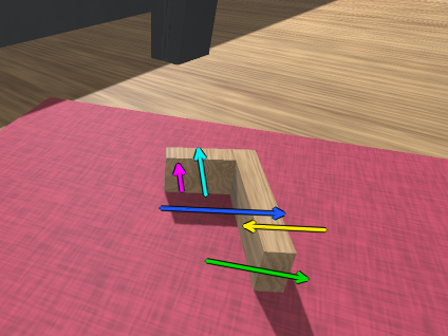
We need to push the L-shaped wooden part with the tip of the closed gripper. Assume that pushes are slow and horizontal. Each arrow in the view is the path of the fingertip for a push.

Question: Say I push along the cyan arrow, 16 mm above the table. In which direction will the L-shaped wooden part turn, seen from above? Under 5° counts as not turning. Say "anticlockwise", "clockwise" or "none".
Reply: clockwise

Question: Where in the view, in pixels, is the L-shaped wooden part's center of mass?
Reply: (234, 196)

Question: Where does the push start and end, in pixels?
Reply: From (205, 194) to (198, 149)
